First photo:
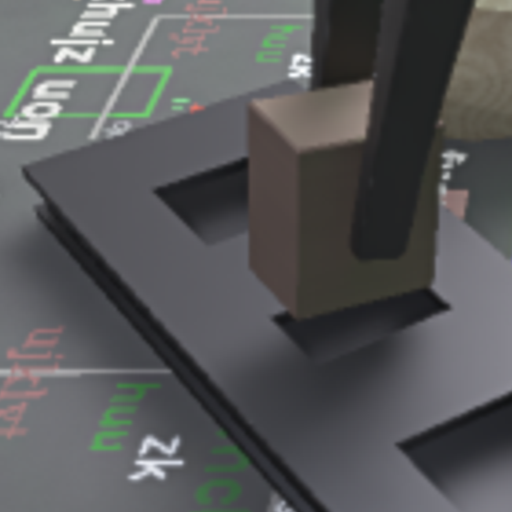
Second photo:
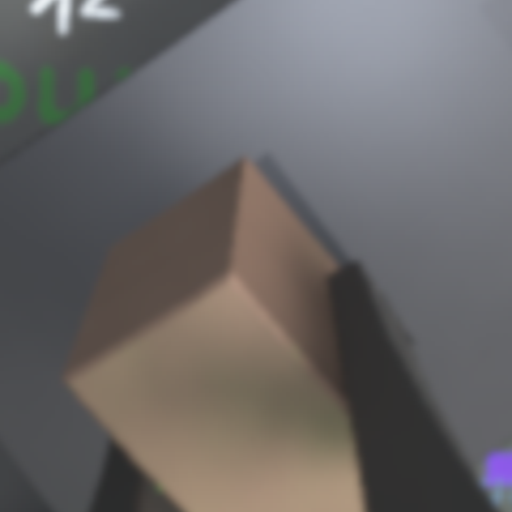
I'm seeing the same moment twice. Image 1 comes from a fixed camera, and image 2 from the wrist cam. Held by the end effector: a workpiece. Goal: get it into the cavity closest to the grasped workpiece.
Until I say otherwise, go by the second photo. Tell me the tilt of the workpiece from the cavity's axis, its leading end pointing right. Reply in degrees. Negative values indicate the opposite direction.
-2.3

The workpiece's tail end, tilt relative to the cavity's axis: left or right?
Right

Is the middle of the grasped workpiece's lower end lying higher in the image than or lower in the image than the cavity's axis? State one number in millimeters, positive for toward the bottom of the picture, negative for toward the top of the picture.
-2.3

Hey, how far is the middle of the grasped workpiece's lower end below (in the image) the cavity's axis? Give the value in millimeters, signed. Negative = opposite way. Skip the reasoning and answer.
-2.3

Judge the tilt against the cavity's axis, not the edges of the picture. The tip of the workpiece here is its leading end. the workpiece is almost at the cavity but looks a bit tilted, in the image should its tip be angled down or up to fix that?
its tip should be angled down.

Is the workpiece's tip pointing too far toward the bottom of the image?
No

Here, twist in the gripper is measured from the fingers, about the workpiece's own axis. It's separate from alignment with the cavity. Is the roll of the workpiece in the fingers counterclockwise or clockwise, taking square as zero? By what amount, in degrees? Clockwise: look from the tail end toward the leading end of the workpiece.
Counterclockwise, 6.9 degrees

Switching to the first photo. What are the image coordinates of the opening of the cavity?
(361, 312)

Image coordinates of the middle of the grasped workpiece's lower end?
(342, 279)

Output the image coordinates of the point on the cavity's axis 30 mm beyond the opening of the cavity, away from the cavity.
(338, 190)

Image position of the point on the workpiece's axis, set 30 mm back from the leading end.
(346, 150)

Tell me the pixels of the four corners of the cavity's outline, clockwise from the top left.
(269, 317), (403, 263), (453, 308), (316, 365)

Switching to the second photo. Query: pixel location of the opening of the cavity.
(274, 295)

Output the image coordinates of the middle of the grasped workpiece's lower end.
(256, 294)

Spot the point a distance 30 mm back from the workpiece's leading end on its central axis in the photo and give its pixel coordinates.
(247, 404)

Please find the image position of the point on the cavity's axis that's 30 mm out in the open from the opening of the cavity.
(257, 353)

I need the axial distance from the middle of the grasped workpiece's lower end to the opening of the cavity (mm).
9.7 mm

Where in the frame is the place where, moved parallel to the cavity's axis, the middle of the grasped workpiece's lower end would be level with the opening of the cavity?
(261, 278)

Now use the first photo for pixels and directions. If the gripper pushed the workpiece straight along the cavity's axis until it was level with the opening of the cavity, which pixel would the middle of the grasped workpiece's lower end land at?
(349, 317)
